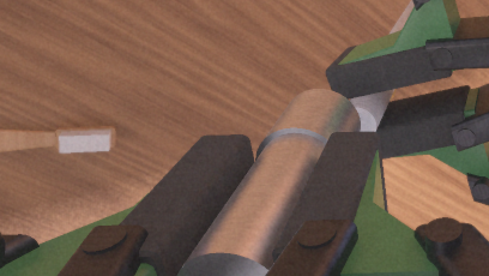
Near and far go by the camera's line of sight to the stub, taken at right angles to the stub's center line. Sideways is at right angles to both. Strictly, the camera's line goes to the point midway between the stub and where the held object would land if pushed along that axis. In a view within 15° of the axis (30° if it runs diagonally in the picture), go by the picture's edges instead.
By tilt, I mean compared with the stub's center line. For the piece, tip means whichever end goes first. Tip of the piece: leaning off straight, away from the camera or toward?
Toward

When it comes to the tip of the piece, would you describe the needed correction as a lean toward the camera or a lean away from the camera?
Away

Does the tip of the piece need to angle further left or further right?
Further right

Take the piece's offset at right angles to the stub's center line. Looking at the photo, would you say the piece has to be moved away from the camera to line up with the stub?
Yes

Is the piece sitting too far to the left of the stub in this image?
Yes

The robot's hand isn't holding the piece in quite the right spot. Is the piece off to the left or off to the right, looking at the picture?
It's off to the left.

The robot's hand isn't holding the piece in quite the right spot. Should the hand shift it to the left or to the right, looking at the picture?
It should shift it to the right.
